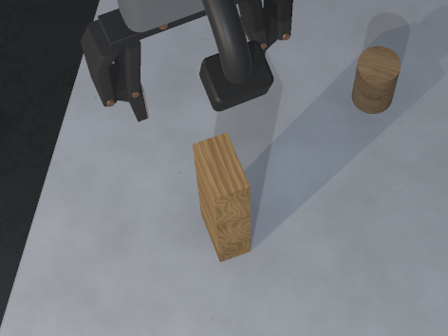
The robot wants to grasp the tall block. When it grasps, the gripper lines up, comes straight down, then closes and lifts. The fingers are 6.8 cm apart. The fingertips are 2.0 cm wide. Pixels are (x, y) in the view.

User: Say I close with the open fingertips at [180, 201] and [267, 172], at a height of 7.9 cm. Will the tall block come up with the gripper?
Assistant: Yes
